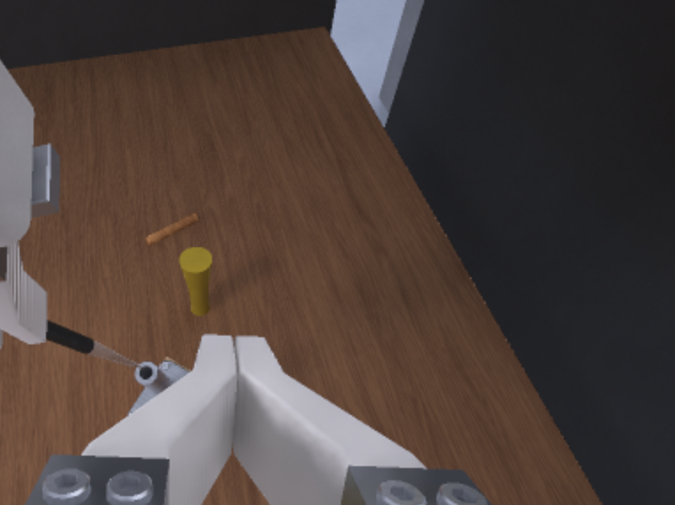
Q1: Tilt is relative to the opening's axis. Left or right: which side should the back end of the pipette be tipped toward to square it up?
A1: Right
